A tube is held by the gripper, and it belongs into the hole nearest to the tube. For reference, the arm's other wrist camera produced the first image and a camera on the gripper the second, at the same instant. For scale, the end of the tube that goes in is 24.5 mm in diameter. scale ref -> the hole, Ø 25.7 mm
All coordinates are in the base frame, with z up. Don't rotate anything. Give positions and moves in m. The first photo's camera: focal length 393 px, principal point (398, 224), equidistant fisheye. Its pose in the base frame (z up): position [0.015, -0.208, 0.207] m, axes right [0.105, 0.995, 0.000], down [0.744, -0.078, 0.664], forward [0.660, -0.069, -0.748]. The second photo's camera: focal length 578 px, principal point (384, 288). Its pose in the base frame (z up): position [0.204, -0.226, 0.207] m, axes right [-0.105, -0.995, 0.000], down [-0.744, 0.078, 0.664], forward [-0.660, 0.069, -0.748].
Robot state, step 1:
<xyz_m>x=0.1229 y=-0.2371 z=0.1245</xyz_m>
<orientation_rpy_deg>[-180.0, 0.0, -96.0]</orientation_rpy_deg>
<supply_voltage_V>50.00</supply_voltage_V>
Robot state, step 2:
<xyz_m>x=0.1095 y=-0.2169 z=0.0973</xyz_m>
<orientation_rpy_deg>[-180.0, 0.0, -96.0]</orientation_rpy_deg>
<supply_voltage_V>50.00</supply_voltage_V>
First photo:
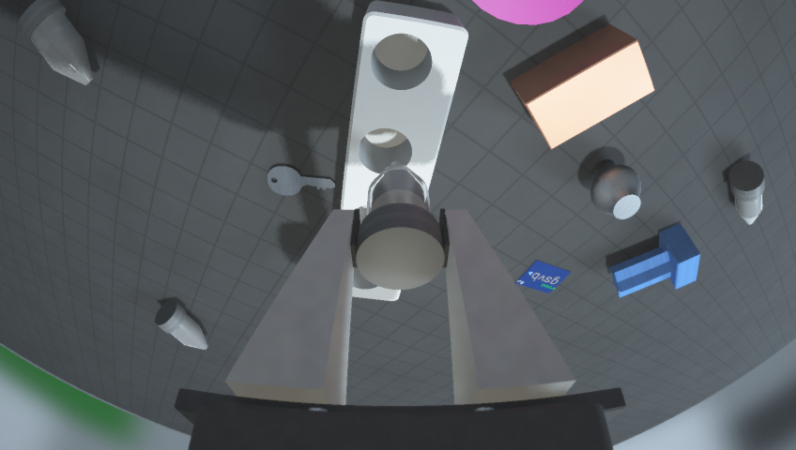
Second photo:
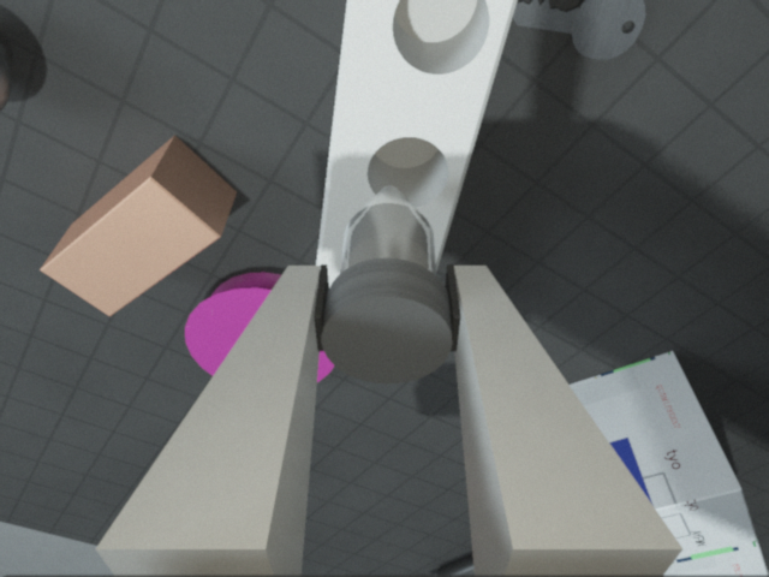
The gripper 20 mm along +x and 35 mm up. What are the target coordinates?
x=0.1295 y=-0.2169 z=0.1323
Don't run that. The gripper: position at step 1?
x=0.1229 y=-0.2371 z=0.1245
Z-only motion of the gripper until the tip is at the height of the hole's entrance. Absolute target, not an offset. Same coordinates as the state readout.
x=0.1095 y=-0.2169 z=0.0850
